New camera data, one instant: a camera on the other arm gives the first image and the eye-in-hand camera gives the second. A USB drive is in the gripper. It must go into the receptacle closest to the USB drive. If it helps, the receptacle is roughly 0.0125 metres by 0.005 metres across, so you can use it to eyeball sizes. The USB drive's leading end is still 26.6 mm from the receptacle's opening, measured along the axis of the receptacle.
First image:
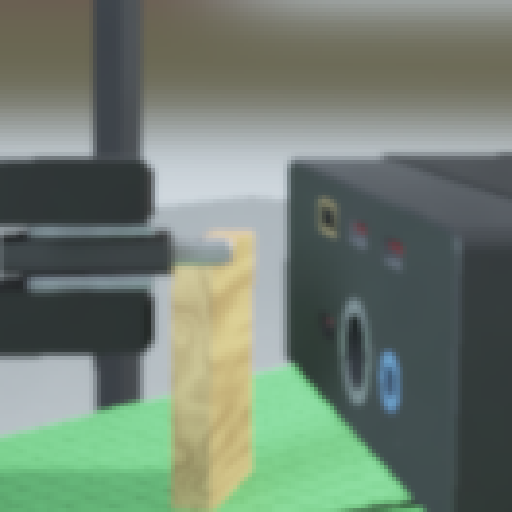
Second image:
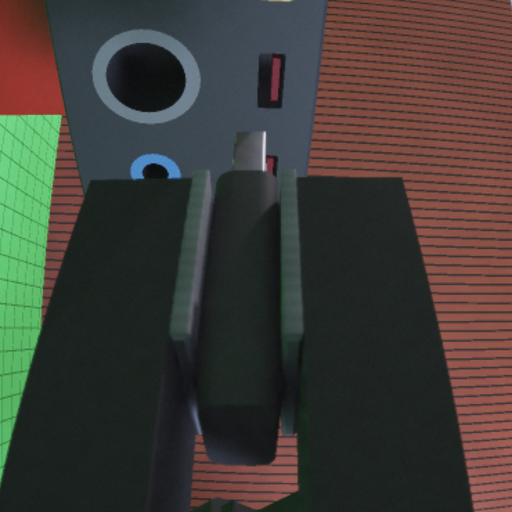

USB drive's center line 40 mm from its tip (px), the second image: [241, 390]
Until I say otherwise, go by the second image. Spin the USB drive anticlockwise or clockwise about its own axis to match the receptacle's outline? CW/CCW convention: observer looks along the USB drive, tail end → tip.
Clockwise
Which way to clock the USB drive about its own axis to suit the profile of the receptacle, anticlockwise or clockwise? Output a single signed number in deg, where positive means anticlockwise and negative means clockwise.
-3
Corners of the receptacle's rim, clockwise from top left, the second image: [259, 52], [285, 54], [281, 109], [256, 107]
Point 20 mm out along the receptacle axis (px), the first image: [262, 235]
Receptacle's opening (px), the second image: [270, 81]
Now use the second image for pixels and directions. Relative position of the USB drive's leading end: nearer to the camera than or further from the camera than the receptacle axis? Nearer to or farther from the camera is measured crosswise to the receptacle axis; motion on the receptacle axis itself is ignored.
Nearer
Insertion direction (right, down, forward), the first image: [0.98, -0.01, 0.18]
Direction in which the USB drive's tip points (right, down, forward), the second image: [0.01, -0.67, 0.74]
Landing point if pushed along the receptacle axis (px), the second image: [255, 77]
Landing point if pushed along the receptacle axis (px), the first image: [356, 247]
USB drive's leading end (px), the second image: [251, 163]
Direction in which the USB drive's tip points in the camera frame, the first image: [0.99, -0.01, 0.12]
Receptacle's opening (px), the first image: [357, 233]
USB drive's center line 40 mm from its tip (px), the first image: [29, 253]
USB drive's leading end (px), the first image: [229, 250]
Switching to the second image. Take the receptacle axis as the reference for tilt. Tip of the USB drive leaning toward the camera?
No
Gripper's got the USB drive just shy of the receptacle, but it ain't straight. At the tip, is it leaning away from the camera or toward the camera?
Away
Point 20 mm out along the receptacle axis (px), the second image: [270, 143]
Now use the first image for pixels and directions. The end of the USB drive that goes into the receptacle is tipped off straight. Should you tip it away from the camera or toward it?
away
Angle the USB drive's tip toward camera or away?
away
